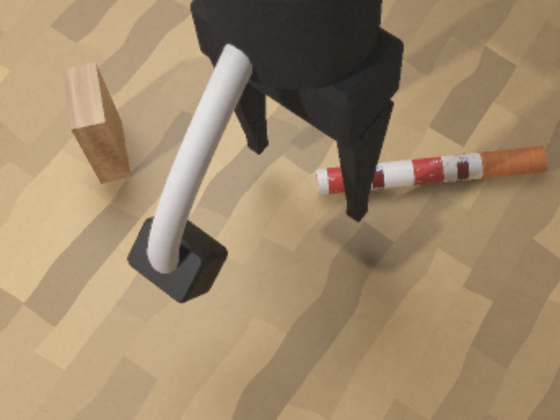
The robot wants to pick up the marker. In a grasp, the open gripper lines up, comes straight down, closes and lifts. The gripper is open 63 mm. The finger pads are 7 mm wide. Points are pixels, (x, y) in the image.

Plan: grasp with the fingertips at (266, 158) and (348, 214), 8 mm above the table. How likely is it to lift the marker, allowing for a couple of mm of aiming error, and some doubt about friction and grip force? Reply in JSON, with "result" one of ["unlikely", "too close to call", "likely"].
{"result": "unlikely"}
